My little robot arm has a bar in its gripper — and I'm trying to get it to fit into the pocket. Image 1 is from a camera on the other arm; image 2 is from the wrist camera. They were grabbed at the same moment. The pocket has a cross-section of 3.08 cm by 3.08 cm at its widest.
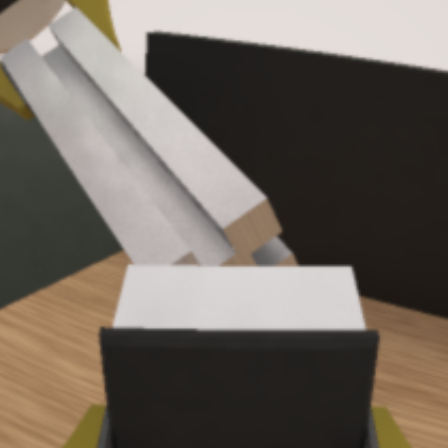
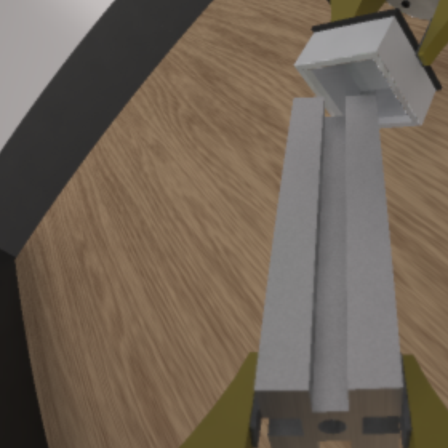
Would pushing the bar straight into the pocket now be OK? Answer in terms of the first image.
Not yet. Swing the bar's back end 29° to the right and 9° further from the camera, pivoting on its tip. Roll it 25° anticlockwise, as seen from its back end. Move the bar 1.7 mm to the right and 2.8 mm further from the camera. Then guide it straight in.

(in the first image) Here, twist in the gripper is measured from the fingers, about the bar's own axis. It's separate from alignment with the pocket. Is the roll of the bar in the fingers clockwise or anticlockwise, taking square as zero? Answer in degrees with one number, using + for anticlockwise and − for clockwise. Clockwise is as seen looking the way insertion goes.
4
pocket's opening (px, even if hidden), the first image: (239, 354)
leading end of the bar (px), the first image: (231, 282)
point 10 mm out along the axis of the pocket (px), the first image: (239, 325)
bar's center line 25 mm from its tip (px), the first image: (182, 221)
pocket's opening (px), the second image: (357, 95)
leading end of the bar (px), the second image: (336, 131)
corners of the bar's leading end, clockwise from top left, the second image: (293, 98), (375, 95), (376, 163), (300, 165)
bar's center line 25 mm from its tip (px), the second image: (335, 169)
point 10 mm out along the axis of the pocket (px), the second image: (348, 113)
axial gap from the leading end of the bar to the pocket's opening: 22.3 mm
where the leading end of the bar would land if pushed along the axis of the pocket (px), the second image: (357, 90)
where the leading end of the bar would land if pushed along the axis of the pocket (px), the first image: (230, 343)
